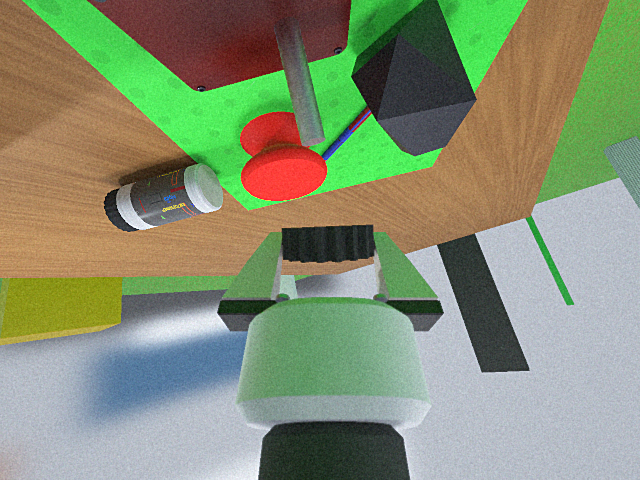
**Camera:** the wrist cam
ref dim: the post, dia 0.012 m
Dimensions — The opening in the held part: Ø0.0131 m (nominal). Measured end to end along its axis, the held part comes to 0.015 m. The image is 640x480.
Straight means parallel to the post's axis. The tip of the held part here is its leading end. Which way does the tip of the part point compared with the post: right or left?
Right
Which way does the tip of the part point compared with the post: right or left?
Right
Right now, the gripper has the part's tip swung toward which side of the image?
Right
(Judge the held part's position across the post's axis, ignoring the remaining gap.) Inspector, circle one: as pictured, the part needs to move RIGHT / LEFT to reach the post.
Right
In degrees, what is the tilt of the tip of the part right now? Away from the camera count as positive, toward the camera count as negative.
+3.7°
